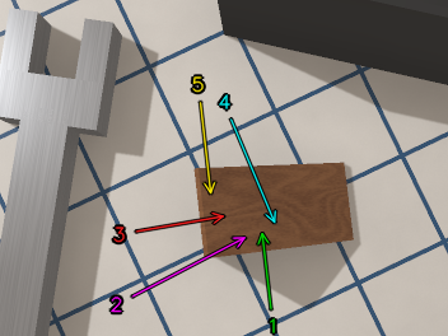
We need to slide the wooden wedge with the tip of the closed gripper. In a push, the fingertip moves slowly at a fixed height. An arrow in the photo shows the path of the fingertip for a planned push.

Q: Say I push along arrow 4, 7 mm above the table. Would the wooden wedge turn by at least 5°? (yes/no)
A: yes
